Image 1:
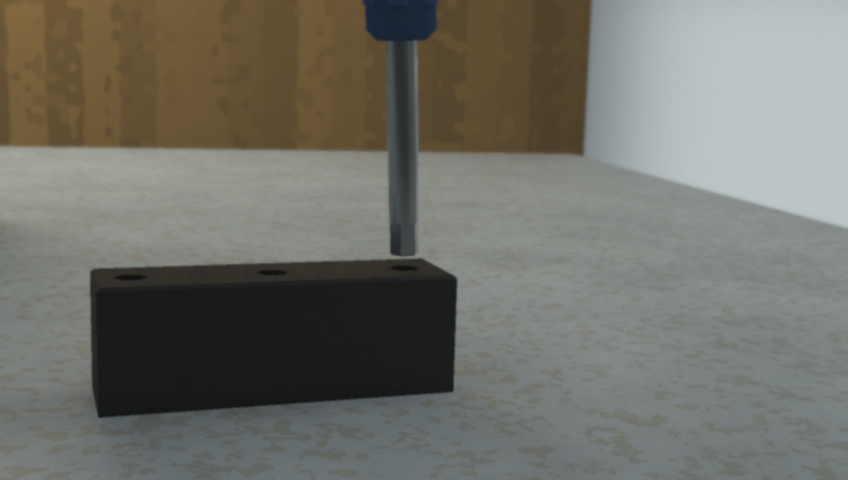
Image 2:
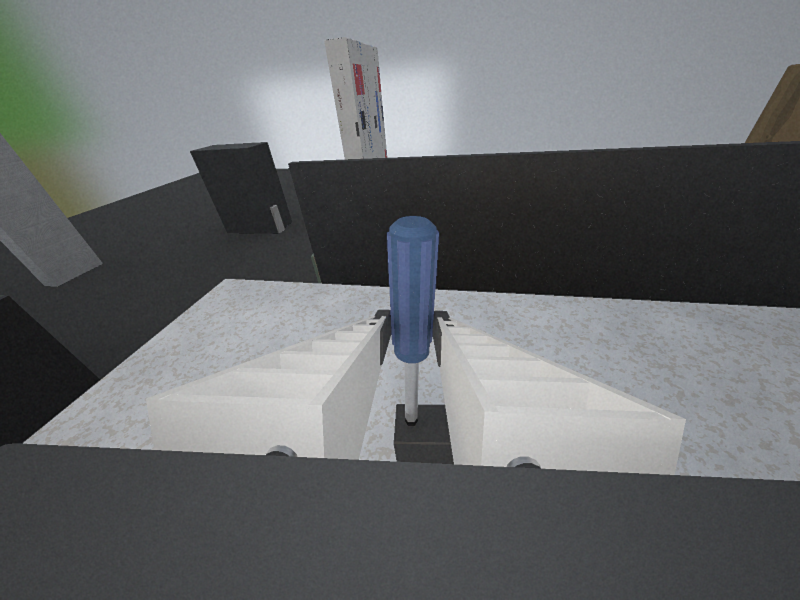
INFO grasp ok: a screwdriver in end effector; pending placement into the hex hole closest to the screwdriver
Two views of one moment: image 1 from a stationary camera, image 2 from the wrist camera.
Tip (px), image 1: (404, 254)
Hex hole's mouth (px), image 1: (404, 268)
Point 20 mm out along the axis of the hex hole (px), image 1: (405, 202)
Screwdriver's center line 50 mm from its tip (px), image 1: (401, 86)
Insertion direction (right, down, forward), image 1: [-0.03, 0.99, 0.16]
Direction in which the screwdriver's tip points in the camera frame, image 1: [0.01, 0.98, 0.21]
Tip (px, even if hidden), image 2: (411, 417)
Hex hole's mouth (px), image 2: (411, 420)
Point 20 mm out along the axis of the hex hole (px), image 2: (410, 404)
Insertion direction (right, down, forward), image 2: [0.07, 0.80, 0.60]
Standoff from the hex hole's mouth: 0.0043 m
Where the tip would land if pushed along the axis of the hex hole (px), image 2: (411, 420)
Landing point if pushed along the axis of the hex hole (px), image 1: (403, 268)

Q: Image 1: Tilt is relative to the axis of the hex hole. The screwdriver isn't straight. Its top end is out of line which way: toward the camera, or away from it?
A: toward

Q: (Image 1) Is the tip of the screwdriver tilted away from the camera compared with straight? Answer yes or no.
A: yes

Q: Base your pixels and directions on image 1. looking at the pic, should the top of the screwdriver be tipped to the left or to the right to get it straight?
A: right

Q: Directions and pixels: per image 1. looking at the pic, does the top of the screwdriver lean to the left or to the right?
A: left

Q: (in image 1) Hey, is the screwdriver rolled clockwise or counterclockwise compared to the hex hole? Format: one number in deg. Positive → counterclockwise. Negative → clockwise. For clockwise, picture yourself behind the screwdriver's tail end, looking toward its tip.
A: 0
